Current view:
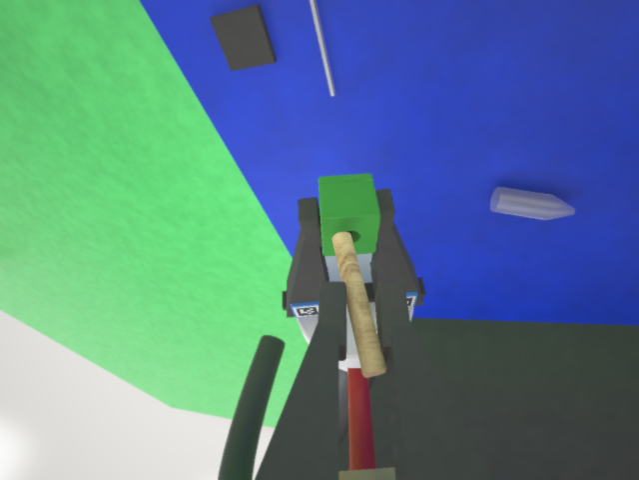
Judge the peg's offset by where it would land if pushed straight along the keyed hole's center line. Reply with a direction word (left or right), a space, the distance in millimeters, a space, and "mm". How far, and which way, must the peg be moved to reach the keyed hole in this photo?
right 3 mm
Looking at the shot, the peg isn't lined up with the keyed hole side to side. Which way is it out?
Left
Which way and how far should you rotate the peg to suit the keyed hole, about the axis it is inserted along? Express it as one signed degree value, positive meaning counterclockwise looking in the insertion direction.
+25°
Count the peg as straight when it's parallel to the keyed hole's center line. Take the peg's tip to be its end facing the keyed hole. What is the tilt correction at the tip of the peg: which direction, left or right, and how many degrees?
Right, 6°
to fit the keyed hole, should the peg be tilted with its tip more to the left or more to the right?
right
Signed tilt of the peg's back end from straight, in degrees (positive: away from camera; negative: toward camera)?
+4°
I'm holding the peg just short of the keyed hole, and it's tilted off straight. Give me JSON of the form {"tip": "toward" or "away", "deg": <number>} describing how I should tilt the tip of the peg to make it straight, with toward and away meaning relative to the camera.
{"tip": "away", "deg": 4}
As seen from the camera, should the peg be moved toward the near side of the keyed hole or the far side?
far
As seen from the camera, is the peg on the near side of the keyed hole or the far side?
near
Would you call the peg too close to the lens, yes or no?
Yes
